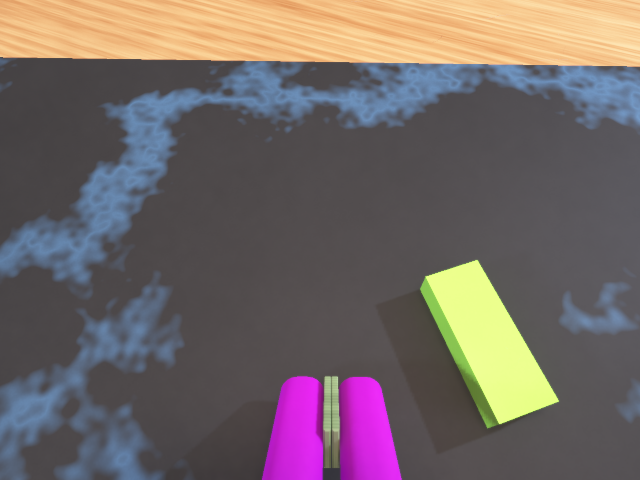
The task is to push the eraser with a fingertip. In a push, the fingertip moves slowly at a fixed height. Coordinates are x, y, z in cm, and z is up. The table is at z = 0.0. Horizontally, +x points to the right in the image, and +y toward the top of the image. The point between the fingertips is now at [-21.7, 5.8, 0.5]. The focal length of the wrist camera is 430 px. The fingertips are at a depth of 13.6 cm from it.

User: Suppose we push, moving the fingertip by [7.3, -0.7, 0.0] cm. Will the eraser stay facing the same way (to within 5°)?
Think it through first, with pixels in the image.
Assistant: The push goes from [331, 392] to [571, 415].
In the image, it goes mostly right.
The center of mass is at [482, 339].
The push's line passes below the center of mass.
Pushing right, below the center of mass, turns it counterclockwise.
Answer: No
